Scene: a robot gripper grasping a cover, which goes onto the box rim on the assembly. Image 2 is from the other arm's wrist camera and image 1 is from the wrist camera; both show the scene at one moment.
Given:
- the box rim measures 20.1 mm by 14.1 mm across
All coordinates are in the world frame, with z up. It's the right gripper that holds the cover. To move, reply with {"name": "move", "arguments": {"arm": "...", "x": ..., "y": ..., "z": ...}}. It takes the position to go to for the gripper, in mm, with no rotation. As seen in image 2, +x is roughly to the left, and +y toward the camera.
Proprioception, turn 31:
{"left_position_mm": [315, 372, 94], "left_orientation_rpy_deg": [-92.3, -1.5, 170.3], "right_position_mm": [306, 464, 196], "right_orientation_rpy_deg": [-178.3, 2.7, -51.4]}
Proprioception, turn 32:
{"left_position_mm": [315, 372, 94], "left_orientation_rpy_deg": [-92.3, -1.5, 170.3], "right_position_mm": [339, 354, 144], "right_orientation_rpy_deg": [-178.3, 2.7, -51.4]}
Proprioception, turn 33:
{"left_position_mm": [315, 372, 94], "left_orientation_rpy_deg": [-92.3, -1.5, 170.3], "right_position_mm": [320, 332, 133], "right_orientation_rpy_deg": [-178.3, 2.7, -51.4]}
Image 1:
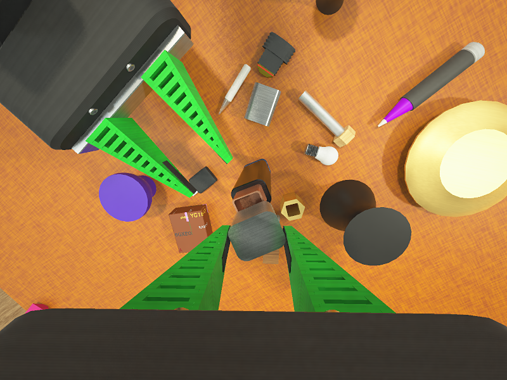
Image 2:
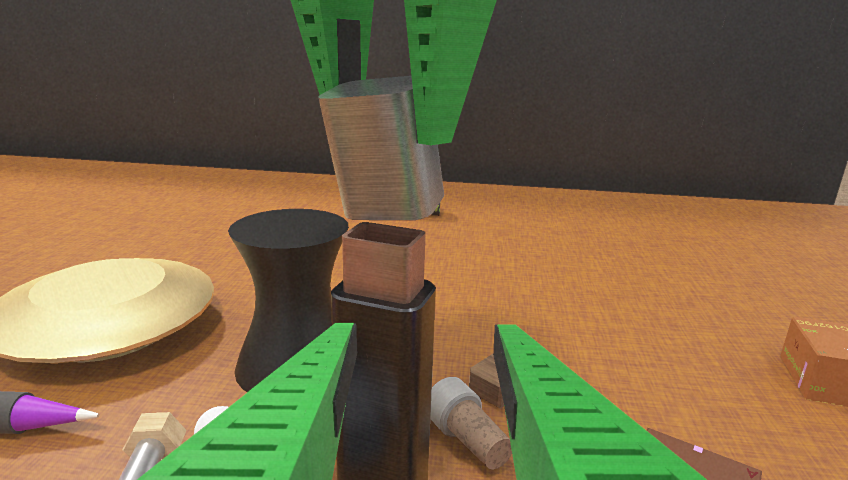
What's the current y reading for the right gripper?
332 mm
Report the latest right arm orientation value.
[-178.3, 2.7, -51.4]
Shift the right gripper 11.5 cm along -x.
{"name": "move", "arguments": {"arm": "right", "x": 205, "y": 332, "z": 133}}
